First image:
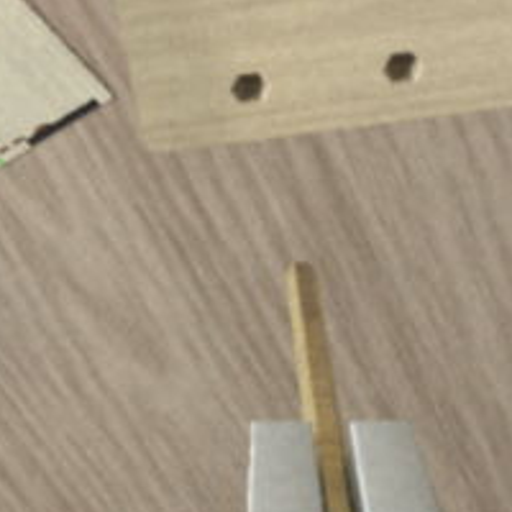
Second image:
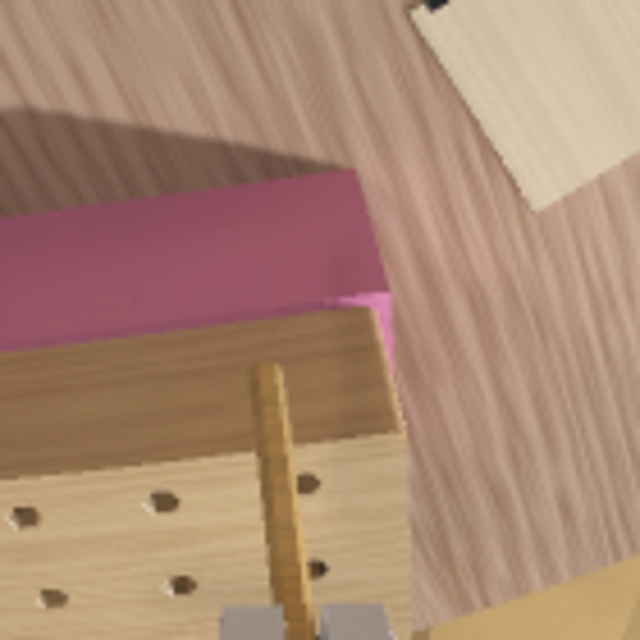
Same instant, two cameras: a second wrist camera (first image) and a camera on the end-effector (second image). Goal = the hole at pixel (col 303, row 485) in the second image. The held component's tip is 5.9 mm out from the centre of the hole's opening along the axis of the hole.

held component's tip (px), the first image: [301, 272]
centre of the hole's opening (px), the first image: [250, 88]
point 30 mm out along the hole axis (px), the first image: [262, 210]
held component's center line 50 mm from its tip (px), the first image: [334, 503]
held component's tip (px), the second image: [264, 369]
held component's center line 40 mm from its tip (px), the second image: [293, 615]
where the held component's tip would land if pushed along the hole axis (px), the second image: [261, 342]
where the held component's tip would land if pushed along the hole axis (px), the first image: [297, 249]

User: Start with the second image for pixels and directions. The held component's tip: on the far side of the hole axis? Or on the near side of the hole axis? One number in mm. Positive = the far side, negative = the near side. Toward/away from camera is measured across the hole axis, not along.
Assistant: -31.4

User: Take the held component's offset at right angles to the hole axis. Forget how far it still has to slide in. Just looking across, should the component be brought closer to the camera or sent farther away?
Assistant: farther away

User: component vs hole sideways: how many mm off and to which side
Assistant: 3.3 mm, left

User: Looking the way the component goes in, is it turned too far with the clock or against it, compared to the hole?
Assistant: With it

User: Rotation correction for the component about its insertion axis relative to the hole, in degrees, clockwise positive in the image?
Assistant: -9.2

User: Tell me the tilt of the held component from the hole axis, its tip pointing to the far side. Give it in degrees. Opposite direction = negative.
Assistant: -7.4

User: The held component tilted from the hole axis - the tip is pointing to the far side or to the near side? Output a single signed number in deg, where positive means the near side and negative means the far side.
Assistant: 7.4

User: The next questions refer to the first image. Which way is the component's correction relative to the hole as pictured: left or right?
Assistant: Left
